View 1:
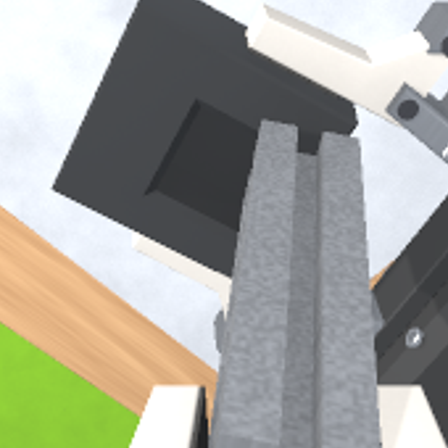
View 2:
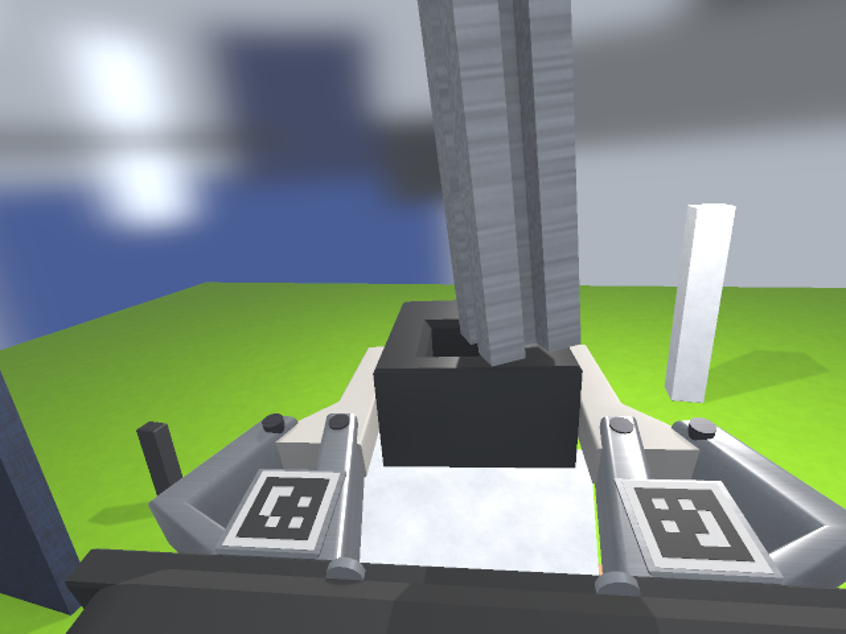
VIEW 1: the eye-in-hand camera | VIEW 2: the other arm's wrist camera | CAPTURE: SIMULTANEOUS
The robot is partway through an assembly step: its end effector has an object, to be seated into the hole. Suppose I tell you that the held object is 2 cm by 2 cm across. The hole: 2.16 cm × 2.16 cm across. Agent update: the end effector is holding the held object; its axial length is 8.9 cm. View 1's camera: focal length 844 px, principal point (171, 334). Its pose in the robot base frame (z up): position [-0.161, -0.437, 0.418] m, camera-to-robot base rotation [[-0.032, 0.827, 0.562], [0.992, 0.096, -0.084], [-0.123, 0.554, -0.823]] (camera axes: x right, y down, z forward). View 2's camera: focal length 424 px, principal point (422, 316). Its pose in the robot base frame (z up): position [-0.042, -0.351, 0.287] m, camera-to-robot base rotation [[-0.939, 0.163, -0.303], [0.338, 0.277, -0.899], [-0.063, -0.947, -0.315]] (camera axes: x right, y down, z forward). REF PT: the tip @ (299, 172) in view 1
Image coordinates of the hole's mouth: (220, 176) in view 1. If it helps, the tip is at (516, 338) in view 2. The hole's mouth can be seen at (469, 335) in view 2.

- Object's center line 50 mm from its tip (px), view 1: (291, 318)
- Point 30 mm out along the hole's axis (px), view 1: (212, 241)
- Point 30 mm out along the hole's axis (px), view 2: (465, 219)
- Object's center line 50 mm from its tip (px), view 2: (495, 95)
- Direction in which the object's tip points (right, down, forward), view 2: [0.15, 0.93, 0.33]
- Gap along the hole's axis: 4 mm
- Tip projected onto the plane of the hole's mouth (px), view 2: (516, 356)
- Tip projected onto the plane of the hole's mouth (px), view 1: (298, 164)
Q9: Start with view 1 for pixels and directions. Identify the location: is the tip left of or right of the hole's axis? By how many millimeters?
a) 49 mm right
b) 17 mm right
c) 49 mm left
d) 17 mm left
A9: b
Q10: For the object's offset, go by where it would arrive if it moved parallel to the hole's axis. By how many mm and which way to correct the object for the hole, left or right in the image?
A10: 17 mm left
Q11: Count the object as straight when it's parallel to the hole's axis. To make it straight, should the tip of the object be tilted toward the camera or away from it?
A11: The tip should be tilted 4° away from the camera.
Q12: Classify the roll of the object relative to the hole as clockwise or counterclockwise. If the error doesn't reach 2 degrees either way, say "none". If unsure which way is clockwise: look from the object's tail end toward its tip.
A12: Counterclockwise
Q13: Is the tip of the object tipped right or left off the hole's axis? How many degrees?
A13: Right, 2 degrees
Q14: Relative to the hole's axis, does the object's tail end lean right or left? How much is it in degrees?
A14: Left, 2 degrees
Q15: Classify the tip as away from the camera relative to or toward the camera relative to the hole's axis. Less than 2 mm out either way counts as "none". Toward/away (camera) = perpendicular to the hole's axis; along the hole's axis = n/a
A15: Toward
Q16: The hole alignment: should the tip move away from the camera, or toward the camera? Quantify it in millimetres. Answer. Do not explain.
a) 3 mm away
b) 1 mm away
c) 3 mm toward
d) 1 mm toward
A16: a
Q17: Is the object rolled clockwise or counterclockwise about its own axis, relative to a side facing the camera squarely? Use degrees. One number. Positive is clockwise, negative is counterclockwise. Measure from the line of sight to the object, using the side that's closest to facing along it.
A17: 11
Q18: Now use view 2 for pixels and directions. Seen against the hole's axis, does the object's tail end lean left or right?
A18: Left
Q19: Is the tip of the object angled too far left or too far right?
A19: Too far right
